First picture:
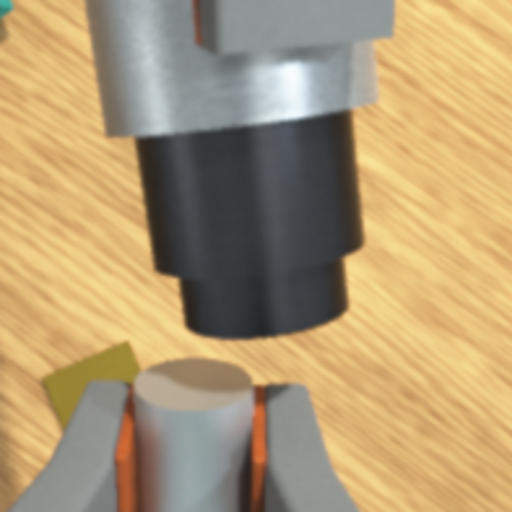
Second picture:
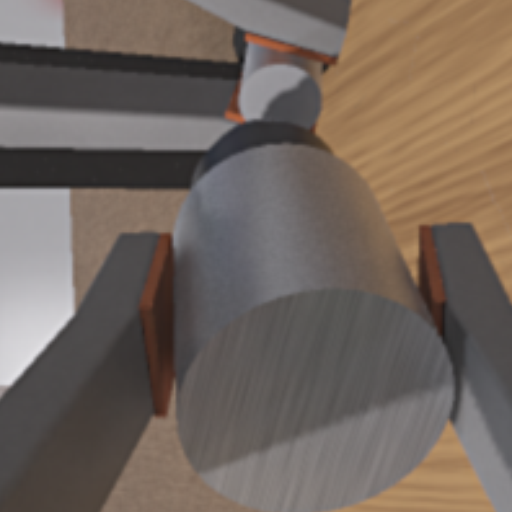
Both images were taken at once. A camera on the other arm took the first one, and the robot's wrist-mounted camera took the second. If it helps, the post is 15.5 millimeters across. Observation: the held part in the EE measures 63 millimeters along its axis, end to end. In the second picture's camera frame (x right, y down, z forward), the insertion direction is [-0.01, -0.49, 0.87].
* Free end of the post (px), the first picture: (193, 382)
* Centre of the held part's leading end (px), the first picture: (266, 315)
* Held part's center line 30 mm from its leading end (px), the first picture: (236, 72)
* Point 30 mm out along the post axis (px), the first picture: (192, 154)
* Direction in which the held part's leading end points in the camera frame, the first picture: [0.13, 0.97, 0.22]
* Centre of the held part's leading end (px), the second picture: (263, 170)
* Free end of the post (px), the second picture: (280, 102)
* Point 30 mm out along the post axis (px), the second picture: (274, 192)
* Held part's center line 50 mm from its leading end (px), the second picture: (302, 338)
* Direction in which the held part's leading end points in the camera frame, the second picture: [-0.16, -0.39, 0.91]
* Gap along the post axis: 9.8 mm
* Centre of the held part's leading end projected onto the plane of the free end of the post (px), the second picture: (266, 143)
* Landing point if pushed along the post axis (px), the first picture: (265, 385)
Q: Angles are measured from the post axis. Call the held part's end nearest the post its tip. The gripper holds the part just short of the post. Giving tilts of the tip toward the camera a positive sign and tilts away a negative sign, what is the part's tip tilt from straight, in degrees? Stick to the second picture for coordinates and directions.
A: -7°
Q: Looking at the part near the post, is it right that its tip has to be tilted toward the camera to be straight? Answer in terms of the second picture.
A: Yes
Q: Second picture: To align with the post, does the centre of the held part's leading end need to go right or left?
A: Right
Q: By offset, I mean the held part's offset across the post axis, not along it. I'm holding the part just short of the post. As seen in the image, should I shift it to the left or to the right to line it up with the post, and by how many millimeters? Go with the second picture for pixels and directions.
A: To the right, 2.1 mm
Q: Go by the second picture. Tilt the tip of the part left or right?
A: Right
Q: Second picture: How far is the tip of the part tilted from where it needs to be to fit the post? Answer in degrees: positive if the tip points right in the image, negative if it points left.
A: -8°
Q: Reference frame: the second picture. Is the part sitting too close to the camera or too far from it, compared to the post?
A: Too far
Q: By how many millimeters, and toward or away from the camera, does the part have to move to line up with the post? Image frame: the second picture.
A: 9.0 mm toward the camera.
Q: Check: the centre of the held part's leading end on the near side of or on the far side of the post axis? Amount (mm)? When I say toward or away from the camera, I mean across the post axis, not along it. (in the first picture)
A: Near side, 0.7 mm
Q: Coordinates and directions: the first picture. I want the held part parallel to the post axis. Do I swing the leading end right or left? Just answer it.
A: Left
